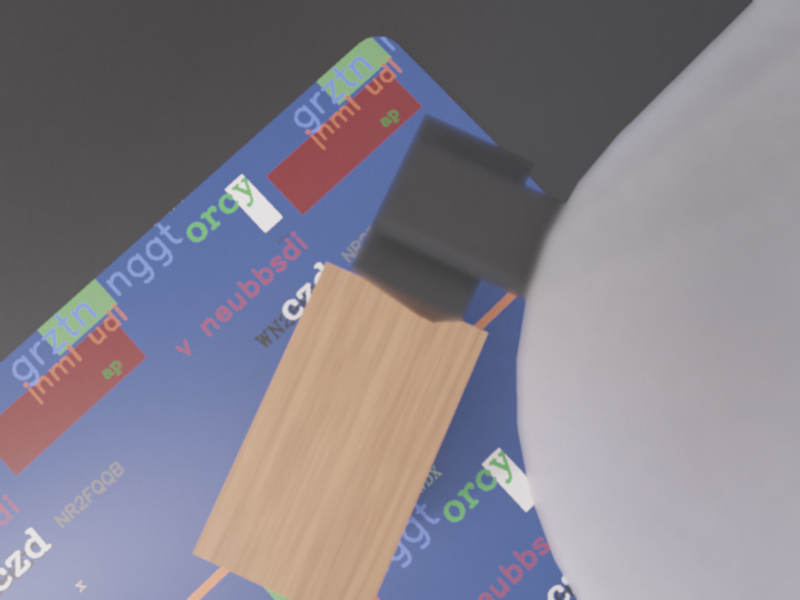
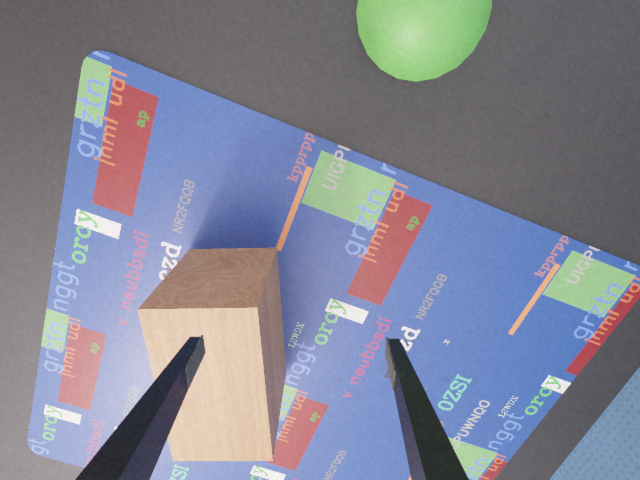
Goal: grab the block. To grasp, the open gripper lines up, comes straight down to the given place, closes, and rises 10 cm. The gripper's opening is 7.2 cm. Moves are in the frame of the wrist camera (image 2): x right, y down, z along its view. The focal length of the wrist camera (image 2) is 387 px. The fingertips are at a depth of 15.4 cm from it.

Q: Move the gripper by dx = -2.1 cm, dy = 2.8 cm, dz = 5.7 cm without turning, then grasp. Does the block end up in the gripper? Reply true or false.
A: false

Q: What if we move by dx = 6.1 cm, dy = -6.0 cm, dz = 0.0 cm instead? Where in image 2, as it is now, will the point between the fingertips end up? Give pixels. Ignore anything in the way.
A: [449, 194]

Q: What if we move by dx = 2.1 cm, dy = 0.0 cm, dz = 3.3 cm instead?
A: [342, 326]
